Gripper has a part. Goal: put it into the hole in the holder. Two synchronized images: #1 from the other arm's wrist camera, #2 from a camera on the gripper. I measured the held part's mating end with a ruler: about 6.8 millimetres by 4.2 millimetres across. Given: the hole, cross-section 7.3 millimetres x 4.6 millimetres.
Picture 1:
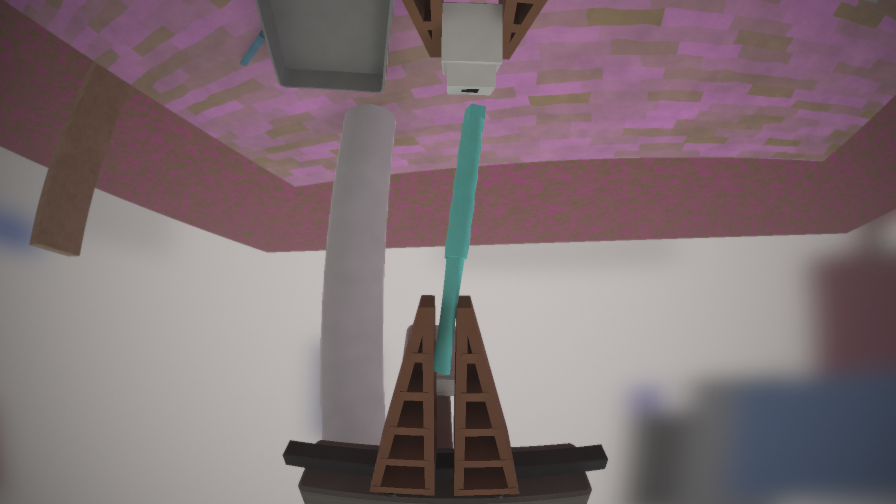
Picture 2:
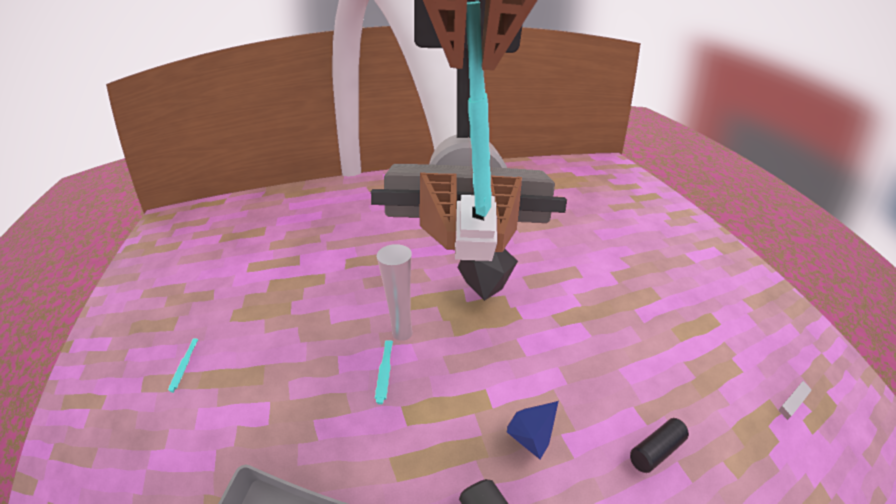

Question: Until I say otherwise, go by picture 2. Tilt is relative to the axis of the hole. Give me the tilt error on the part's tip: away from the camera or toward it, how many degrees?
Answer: Toward the camera, 21°
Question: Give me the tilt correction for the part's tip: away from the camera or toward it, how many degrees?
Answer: Away from the camera, 21°
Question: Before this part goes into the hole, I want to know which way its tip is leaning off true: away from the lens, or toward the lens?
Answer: Toward the lens
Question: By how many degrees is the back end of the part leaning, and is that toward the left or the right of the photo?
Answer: 10°, toward the left.
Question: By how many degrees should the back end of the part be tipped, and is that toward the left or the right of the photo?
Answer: 10°, toward the right.
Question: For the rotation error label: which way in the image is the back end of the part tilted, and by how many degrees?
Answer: Left, 10°
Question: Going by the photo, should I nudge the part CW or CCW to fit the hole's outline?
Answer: Nudge it 21° CCW.
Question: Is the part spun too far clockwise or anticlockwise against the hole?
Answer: clockwise
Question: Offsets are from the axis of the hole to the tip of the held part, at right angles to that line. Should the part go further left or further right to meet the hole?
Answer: left
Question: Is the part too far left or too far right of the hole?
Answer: right
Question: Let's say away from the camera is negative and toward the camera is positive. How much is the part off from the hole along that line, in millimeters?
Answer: +2.2 mm
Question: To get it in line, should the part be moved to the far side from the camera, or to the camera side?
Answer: To the far side from the camera, 2.2 mm.
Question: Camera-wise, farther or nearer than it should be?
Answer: Nearer
